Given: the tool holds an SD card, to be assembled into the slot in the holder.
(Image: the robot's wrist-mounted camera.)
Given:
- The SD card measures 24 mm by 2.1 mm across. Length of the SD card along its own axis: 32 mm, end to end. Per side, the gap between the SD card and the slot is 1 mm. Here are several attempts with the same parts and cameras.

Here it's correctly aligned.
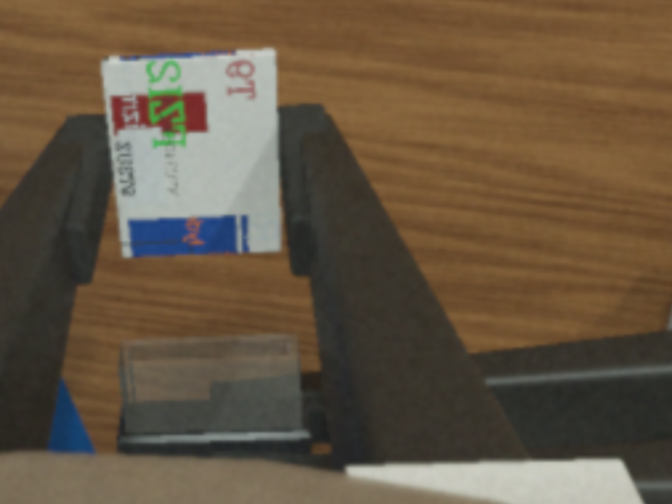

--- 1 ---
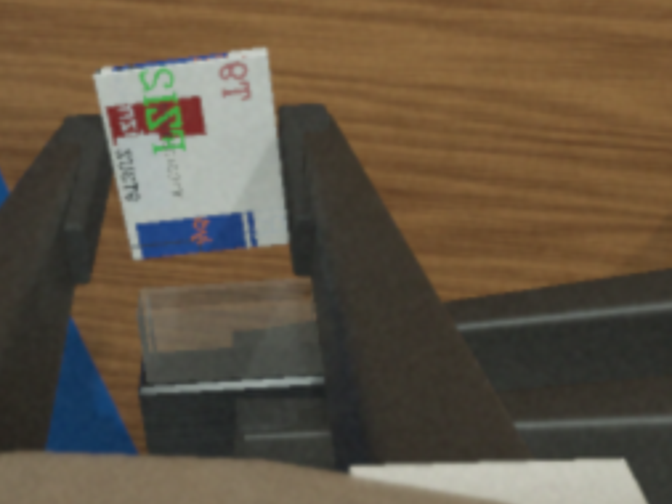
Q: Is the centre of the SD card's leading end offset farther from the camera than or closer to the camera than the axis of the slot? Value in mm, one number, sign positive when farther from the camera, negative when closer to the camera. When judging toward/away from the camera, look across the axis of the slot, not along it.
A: +0.7
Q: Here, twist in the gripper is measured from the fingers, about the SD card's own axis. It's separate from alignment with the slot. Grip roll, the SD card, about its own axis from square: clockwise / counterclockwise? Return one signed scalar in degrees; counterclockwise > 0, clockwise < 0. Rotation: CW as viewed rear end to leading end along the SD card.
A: 0
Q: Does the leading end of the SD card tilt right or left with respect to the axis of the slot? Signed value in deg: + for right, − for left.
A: +3
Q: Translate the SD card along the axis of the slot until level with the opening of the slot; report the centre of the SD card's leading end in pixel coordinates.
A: (216, 294)
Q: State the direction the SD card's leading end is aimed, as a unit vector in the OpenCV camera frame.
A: [0.14, 0.86, 0.49]

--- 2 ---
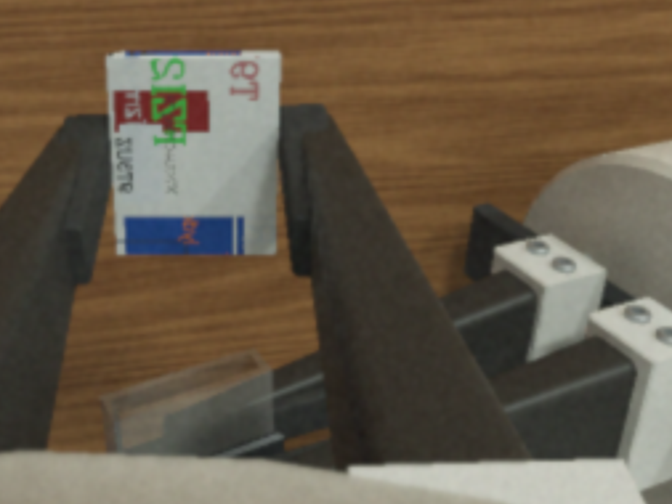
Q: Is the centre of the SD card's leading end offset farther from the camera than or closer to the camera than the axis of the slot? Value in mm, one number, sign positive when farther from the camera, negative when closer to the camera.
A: -4.9
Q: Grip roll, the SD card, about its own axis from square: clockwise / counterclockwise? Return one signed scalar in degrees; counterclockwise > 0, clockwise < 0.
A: 0
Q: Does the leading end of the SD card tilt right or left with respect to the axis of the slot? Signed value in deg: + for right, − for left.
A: -2
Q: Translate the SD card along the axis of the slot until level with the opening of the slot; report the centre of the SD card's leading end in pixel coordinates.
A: (204, 401)
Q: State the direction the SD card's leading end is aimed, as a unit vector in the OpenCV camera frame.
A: [0.02, 0.91, 0.42]

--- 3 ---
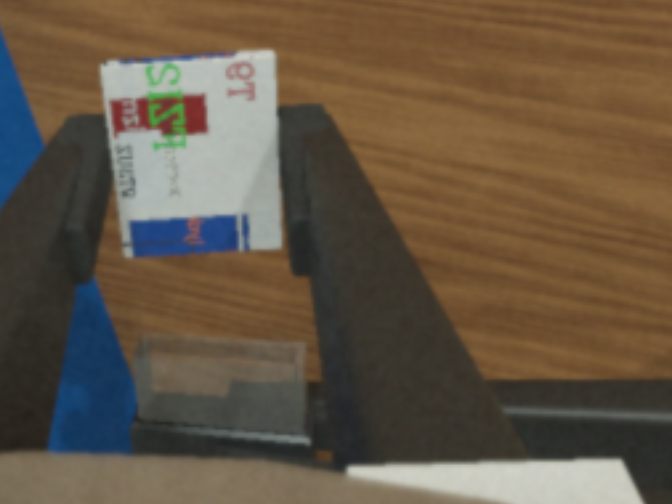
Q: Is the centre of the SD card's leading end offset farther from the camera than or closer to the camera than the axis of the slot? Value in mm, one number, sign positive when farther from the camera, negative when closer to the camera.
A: -6.4
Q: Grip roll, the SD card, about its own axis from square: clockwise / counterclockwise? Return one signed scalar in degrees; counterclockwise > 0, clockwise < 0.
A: +1
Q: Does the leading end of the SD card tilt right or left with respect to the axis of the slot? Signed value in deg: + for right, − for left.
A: +1
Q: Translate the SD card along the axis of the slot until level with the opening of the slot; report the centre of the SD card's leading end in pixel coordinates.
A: (211, 374)
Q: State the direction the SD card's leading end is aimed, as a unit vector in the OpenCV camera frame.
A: [0.07, 0.88, 0.47]

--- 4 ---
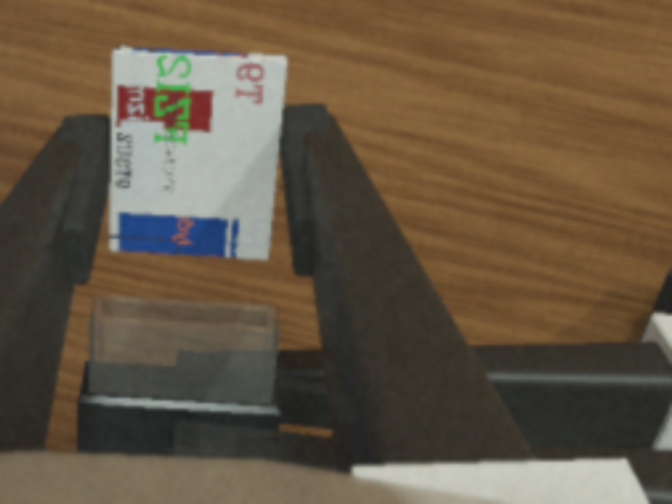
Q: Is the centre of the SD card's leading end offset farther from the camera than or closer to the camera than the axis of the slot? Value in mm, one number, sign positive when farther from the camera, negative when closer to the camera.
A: +2.2
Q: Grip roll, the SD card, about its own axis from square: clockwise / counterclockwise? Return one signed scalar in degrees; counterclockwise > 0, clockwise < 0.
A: 0
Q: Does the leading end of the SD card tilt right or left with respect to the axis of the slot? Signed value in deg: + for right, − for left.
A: 0
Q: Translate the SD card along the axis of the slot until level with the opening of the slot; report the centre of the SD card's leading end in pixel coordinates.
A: (185, 305)
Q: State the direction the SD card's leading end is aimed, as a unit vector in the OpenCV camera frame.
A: [-0.05, 0.91, 0.41]

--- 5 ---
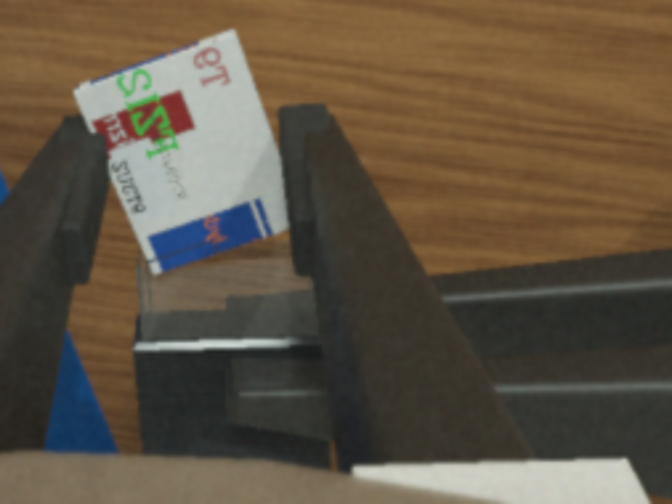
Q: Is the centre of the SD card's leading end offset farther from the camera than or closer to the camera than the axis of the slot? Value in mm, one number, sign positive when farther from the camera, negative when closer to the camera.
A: -4.4
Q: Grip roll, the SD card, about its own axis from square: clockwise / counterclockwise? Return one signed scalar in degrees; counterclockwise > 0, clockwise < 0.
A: +5
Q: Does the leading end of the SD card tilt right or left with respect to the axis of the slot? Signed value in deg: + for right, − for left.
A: +17
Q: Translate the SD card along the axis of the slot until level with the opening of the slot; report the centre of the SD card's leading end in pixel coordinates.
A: (229, 268)
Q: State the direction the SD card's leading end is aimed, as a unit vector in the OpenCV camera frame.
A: [0.34, 0.86, 0.39]
